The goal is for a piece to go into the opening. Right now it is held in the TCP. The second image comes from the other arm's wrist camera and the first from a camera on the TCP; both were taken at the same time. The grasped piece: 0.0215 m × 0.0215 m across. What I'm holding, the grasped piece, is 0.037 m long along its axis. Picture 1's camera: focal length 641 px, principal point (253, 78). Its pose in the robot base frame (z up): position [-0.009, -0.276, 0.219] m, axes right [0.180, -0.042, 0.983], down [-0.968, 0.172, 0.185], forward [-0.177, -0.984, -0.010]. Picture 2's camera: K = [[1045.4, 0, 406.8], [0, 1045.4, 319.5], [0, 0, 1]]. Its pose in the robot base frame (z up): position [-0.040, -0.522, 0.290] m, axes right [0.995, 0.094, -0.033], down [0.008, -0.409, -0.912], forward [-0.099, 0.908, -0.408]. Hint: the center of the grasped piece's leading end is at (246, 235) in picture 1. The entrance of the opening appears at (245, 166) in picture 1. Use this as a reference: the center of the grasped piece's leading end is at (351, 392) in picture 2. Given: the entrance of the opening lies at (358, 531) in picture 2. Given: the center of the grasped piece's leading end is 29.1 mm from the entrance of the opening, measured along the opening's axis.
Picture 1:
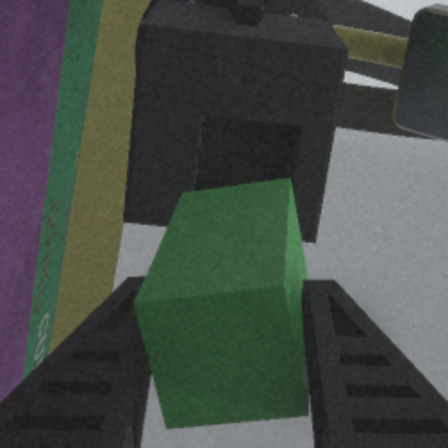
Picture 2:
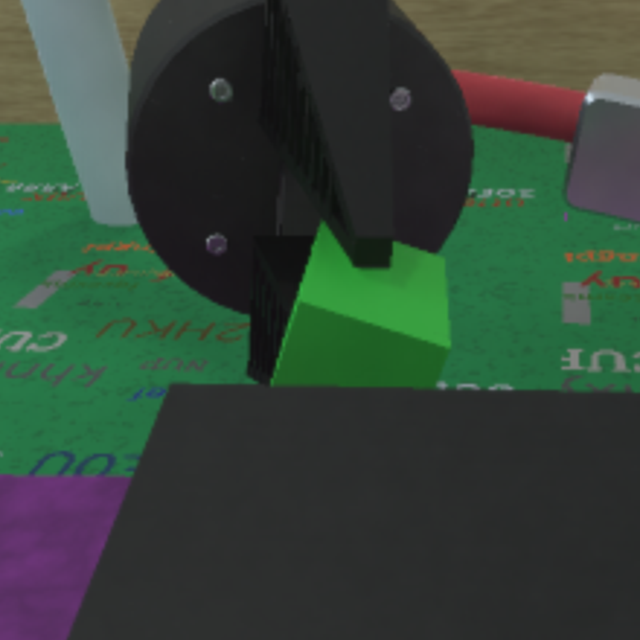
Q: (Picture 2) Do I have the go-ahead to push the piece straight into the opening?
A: No. Tilt the piece's back end 6° to the near side, pivoting on its tip. Turn it 18° clockwise, as seen from its back end. Move the piece 2.5 mm right. Then guide it straight in.

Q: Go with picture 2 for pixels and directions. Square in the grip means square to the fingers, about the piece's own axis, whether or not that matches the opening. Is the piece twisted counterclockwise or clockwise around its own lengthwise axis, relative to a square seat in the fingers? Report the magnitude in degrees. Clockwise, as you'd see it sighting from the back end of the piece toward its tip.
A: 12° counterclockwise

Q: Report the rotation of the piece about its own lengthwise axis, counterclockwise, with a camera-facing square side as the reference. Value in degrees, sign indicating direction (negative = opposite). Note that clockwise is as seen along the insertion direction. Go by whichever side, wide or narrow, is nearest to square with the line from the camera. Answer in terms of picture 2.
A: 11
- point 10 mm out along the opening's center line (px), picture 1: (245, 183)
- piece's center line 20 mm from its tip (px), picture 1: (235, 292)
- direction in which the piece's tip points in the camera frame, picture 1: [0.08, -0.25, 0.97]
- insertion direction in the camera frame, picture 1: [-0.02, -0.26, 0.97]
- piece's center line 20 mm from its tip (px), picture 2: (359, 334)
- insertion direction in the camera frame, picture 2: [-0.02, 0.48, -0.88]
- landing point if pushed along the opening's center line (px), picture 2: (335, 529)
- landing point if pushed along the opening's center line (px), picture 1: (244, 175)
